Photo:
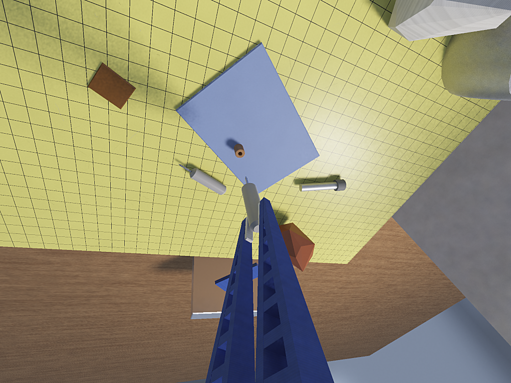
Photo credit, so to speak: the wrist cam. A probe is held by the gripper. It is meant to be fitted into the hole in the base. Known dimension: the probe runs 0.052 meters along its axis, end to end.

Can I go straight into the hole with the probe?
Yes. It's lined up and straight, so slide it straight in.
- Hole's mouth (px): [240, 153]
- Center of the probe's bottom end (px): [245, 176]
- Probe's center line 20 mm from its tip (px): [250, 193]
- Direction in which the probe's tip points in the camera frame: [-0.18, -0.62, 0.76]
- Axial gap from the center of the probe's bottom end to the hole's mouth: 33.7 mm
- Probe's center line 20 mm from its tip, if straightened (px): [250, 193]
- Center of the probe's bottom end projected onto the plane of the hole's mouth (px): [239, 153]
